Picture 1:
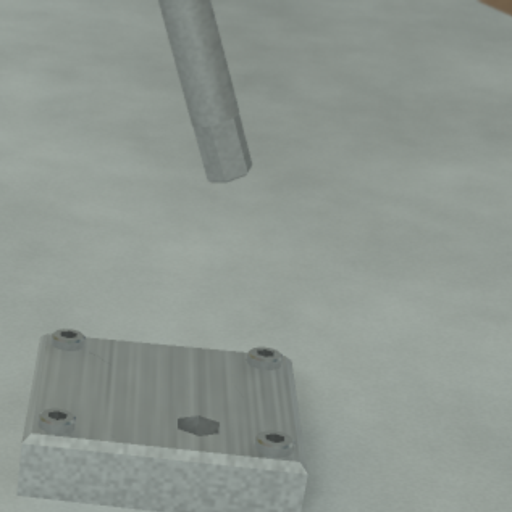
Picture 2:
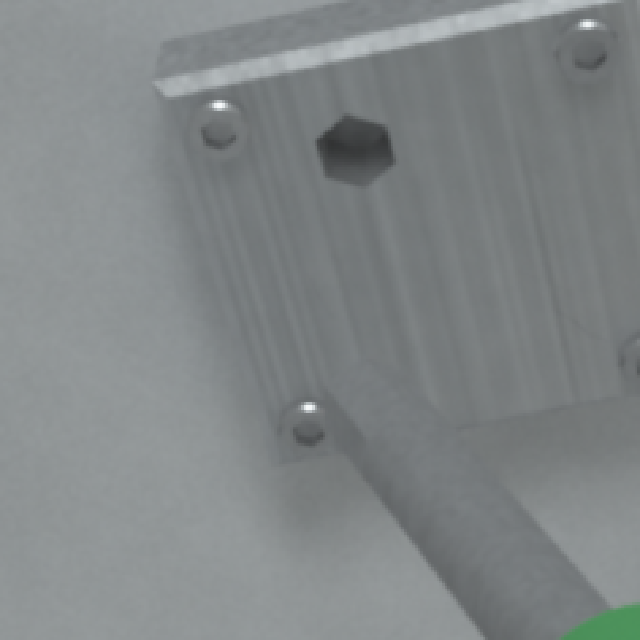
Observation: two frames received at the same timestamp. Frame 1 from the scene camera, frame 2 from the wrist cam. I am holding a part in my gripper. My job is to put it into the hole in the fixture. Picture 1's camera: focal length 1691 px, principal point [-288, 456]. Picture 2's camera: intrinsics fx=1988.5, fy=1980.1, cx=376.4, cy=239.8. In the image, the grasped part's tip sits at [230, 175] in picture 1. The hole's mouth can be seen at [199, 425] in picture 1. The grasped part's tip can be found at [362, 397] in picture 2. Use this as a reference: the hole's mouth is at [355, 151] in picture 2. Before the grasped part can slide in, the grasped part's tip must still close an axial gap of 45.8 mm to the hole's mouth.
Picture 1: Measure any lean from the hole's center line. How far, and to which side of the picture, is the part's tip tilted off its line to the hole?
21° to the right
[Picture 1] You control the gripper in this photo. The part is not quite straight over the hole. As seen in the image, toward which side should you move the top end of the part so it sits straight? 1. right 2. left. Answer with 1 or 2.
1
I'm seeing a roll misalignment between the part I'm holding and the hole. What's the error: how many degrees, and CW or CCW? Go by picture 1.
13° CW
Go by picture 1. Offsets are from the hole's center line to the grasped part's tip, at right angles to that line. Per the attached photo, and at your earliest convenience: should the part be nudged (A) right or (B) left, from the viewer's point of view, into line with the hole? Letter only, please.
A
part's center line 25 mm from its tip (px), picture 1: [192, 29]
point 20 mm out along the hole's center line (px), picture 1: [215, 321]
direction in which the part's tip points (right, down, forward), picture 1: [0.35, 0.86, 0.36]
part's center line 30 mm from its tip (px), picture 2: [523, 594]
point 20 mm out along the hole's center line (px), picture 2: [353, 246]
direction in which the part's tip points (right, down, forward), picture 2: [-0.36, -0.36, 0.86]
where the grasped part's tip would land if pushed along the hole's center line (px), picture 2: [365, 148]
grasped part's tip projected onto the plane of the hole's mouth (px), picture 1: [192, 425]
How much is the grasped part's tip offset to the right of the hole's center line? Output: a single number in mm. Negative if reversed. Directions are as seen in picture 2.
1
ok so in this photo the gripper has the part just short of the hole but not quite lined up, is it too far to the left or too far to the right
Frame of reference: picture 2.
too far to the right
